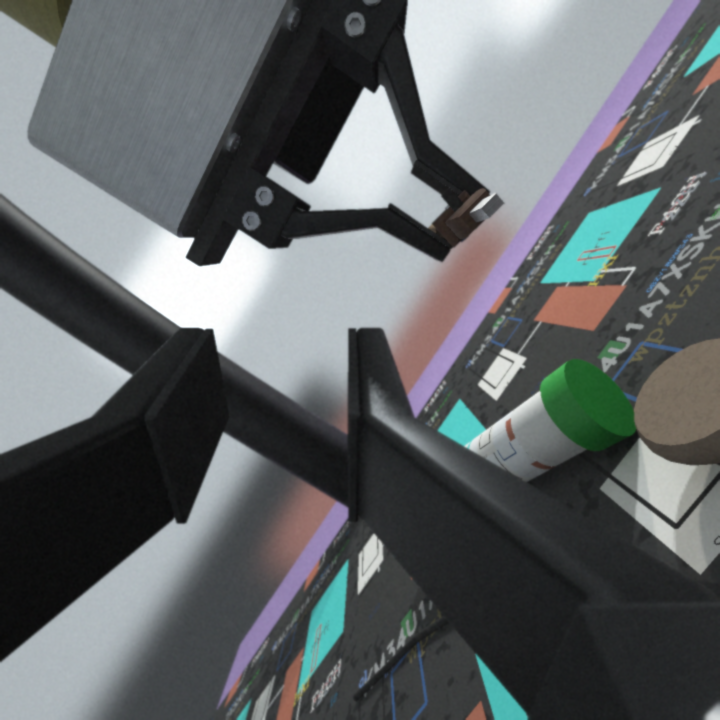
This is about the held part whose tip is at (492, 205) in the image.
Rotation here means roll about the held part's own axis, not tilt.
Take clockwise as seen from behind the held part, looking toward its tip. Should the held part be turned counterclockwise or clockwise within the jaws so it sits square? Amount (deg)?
13° clockwise
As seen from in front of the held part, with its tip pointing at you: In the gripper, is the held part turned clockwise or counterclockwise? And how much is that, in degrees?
13° clockwise
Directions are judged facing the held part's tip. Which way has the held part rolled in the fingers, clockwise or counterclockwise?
Clockwise
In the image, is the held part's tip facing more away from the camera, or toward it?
Toward
